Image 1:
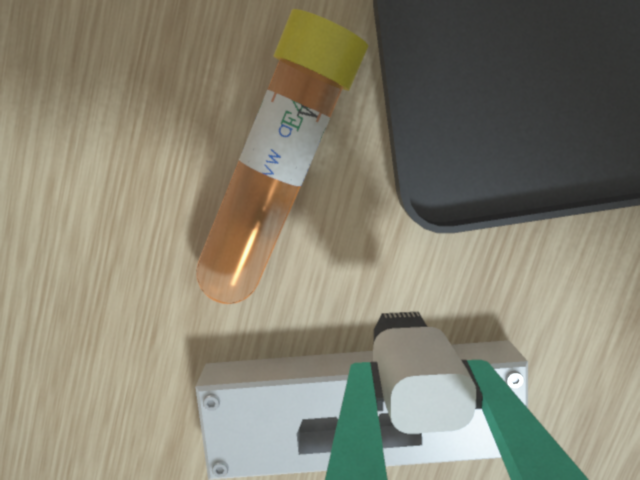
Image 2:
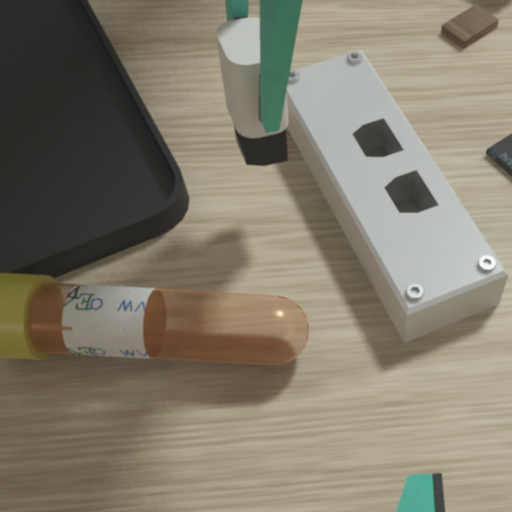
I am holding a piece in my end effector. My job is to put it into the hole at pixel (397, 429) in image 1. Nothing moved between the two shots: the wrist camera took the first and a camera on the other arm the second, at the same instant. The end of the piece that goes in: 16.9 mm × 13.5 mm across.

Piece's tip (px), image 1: (399,331)
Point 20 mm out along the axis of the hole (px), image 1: (406,463)
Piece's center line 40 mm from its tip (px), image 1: (431,400)
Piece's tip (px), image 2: (260,148)
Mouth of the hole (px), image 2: (376,139)
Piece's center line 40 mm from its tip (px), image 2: (249,45)
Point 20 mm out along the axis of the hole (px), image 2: (377,97)
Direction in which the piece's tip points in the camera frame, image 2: [-0.08, 0.56, 0.82]
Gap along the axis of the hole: 13 mm
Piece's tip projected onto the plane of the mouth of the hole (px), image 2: (265,173)
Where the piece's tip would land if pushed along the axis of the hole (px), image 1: (394,317)
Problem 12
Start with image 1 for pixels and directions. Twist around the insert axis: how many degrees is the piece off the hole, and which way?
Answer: 3°, clockwise
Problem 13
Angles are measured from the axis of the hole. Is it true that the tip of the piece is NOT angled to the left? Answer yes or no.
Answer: no
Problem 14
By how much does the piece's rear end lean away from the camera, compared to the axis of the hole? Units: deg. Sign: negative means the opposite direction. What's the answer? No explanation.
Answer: 5
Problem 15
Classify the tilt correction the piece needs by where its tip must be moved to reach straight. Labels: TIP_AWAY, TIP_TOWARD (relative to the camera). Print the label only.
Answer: TIP_AWAY
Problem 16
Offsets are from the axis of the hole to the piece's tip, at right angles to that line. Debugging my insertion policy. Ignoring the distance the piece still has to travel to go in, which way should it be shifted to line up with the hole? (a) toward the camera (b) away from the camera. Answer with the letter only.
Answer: b
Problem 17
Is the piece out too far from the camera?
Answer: No
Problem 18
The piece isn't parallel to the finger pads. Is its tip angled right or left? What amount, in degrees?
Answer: Left, 4 degrees
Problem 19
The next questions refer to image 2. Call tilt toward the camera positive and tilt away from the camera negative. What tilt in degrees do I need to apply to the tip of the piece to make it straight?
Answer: -4°
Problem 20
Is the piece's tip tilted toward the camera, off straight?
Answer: Yes.
